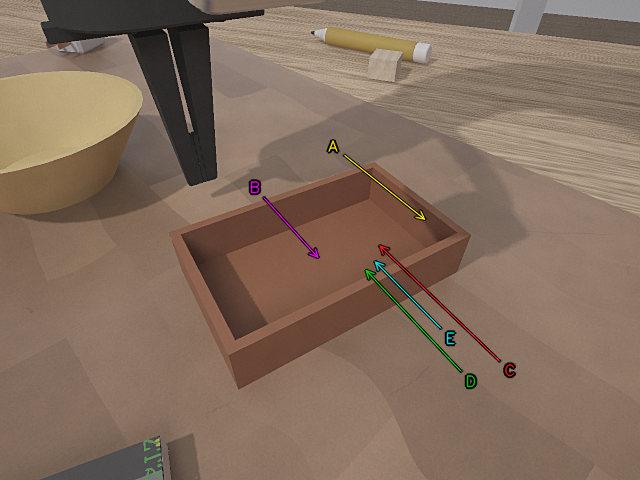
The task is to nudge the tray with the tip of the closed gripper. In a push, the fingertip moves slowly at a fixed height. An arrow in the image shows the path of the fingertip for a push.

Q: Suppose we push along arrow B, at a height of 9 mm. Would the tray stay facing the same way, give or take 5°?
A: Yes.

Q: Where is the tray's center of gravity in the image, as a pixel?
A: (319, 259)
